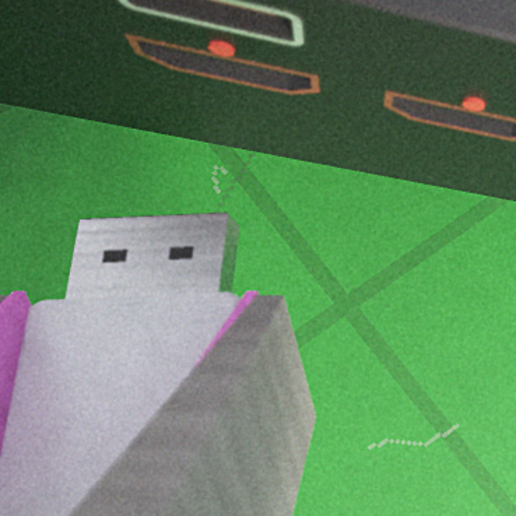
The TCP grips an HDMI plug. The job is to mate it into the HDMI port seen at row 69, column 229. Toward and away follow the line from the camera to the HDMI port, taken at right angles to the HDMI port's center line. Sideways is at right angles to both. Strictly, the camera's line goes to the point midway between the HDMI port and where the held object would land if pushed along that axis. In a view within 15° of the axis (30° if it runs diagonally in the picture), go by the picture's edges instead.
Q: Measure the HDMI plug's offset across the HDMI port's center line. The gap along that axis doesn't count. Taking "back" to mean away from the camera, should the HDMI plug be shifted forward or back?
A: forward
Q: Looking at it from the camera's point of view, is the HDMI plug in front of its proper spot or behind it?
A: behind
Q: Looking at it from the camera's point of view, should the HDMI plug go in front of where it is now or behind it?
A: front
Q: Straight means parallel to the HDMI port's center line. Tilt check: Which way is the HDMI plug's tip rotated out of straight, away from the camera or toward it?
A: The tip is rotated 15.5° away from the camera.
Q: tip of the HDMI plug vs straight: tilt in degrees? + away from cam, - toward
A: +15.5°
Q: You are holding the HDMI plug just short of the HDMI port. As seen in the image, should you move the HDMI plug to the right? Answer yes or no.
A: Yes
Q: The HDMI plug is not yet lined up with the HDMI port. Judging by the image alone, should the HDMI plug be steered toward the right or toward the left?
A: Toward the right
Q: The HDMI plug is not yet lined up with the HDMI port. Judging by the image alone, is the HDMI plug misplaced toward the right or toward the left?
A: Toward the left
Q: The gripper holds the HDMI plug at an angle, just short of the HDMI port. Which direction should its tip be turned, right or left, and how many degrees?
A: Right, 1.6 degrees
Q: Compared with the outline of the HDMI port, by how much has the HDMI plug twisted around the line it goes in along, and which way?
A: Anticlockwise, 19.1°.
